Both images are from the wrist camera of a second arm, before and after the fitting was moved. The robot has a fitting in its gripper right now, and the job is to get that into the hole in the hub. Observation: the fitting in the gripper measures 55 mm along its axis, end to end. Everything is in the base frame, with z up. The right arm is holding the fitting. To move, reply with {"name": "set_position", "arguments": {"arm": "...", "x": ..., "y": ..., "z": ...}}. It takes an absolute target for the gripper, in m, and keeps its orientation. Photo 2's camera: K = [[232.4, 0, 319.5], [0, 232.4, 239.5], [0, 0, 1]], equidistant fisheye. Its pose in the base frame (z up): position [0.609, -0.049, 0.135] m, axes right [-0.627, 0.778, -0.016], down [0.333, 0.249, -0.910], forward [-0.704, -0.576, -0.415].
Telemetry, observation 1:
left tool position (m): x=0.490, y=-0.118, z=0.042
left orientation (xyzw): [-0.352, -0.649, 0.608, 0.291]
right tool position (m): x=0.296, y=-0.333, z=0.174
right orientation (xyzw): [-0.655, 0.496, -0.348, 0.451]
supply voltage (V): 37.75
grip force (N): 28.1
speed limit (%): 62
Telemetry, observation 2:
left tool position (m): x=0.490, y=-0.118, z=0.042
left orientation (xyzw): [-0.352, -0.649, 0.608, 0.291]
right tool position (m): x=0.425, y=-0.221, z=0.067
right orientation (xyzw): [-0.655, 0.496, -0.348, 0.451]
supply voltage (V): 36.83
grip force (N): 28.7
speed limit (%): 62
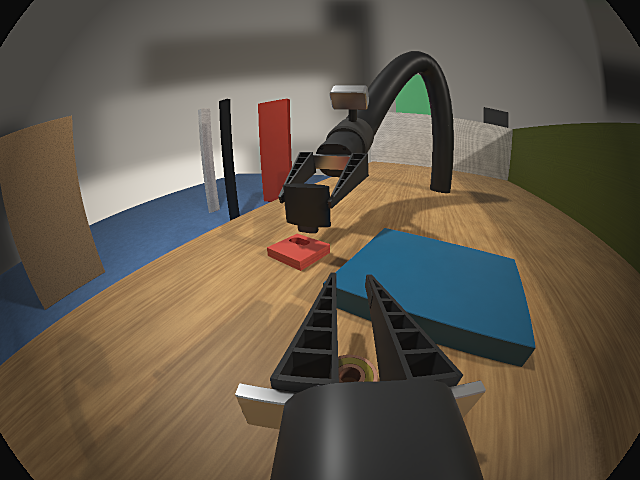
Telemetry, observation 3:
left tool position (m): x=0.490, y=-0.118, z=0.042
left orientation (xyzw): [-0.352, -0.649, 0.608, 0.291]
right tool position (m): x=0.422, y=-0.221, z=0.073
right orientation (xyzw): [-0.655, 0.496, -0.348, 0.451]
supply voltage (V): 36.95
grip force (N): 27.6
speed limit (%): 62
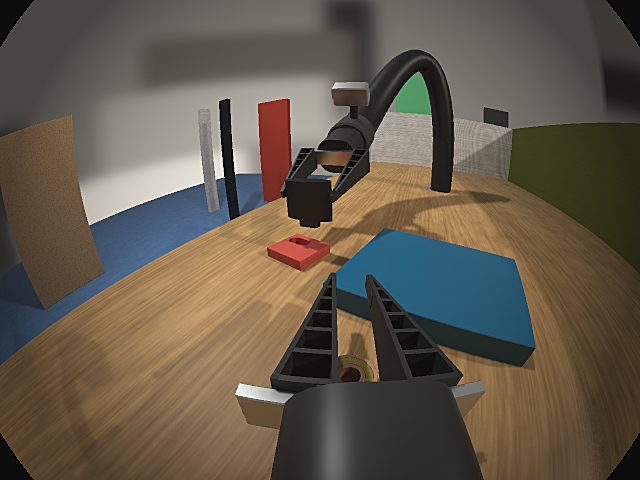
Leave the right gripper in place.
{"name": "set_position", "arguments": {"arm": "right", "x": 0.422, "y": -0.221, "z": 0.073}}
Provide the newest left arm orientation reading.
[-0.352, -0.649, 0.608, 0.291]
